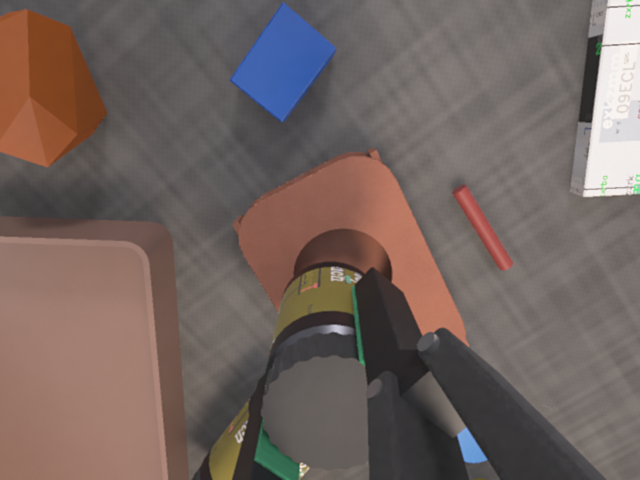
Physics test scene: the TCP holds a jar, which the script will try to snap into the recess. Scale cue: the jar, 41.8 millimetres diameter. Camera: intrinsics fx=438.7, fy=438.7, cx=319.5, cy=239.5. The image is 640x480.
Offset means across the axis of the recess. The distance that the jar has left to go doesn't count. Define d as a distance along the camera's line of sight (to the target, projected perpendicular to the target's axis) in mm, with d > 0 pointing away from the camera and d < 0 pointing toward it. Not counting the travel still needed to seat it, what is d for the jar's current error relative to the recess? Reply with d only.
10
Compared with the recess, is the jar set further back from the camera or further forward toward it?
Further back
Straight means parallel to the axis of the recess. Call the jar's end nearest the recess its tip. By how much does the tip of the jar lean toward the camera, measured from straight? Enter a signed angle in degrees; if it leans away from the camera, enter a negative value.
2°
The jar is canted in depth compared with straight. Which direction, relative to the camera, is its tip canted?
Toward the camera
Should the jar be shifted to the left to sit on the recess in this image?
No
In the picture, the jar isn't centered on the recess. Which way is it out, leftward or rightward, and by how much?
Leftward, 6 mm
